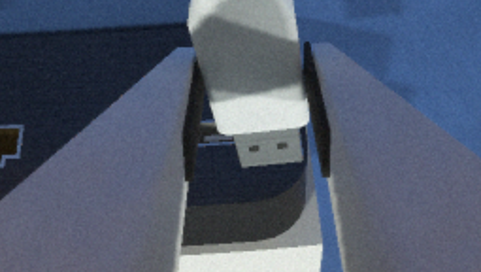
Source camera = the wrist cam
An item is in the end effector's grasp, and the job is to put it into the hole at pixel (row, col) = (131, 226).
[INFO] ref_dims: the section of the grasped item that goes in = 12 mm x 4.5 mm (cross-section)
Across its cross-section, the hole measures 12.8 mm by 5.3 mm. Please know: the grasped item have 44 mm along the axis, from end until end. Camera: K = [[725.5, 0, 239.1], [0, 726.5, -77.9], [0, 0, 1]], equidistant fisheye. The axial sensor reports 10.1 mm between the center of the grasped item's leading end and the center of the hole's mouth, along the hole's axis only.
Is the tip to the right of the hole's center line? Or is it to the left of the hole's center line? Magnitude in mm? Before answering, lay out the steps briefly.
Tip at (271, 155), hole at (226, 131)
Gap along the axis ≈ 10.1 mm
Pushed straight in, it lands at (272, 180)
Its miss has a component of 41.9 px to the right
Scale that way ≈ 4.78 px/mm
Offset = 41.9 / 4.78 = 8.8 mm
Answer: right, 8.8 mm
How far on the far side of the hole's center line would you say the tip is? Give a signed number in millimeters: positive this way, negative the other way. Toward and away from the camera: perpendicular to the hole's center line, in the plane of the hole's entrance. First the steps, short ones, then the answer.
Tip at (271, 155), hole at (226, 131)
Gap along the axis ≈ 10.1 mm
Pushed straight in, it lands at (272, 180)
Its miss has a component of 52.0 px nearer to the camera
Scale that way ≈ 4.06 px/mm
Offset = 52.0 / 4.06 = 12.8 mm
Answer: -12.8
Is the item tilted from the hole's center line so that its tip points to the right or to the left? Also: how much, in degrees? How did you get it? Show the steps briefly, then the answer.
Tip at (271, 155)
30 mm back along its center line: (248, 47)
If it were straight, that would be at (268, 62)
The difference has a component of 18.9 px to the left
At about 6.13 px/mm, that's 18.9 / 6.13 = 3.1 mm
Its back end leans asin(3.1 / 30) = 6° that way, so its tip points to the right
Answer: right, 6°
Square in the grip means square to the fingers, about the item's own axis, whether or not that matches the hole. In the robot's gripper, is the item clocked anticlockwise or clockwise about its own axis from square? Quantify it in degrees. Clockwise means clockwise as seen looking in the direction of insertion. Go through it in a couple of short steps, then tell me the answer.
Across its tip, its midline runs from (241, 158) to (302, 152)
Square in the fingers, that would run from (241, 159) to (302, 152)
So it's rolled about 0°
Answer: 0°
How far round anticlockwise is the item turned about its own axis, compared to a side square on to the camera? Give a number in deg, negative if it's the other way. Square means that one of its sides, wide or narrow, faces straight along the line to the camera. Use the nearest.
-8
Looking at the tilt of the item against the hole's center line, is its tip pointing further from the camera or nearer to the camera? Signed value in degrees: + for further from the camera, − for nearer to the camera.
-7
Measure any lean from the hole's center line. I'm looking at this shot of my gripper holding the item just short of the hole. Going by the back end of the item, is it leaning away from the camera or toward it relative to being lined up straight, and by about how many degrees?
Away from the camera, 7°
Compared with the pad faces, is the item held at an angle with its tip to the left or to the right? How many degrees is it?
right, 7°
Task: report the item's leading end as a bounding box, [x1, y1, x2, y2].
[241, 143, 303, 168]
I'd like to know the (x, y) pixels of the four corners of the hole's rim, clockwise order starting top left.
(196, 123), (255, 119), (257, 139), (197, 144)
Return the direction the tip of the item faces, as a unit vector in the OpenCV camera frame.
[0.16, 0.82, 0.56]
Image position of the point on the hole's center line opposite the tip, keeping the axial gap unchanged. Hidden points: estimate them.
(223, 105)
